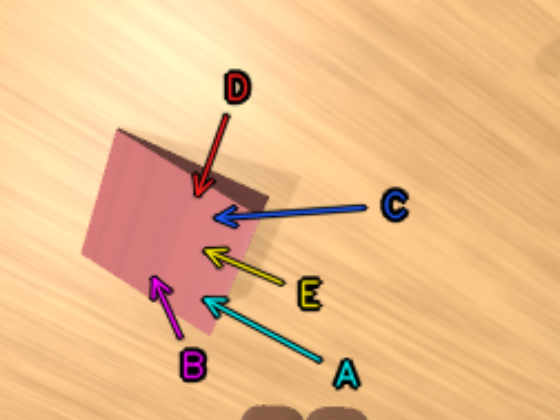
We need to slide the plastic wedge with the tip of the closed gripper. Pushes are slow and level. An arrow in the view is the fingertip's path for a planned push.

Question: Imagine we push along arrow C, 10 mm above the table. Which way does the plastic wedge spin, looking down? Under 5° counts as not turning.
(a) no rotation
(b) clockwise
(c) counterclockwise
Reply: c
